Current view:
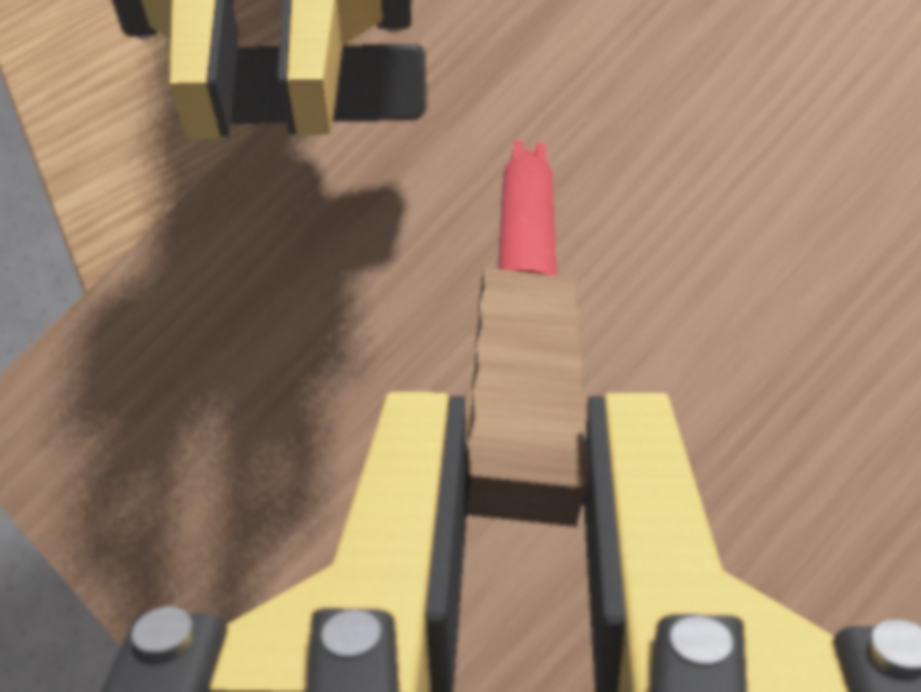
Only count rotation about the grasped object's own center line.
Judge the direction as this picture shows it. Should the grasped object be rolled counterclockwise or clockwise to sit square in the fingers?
counterclockwise

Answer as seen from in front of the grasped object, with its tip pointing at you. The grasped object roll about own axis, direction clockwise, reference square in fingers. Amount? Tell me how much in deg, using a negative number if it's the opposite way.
-7

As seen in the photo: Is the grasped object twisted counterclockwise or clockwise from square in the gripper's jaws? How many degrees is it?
clockwise, 7°

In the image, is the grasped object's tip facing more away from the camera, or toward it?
away
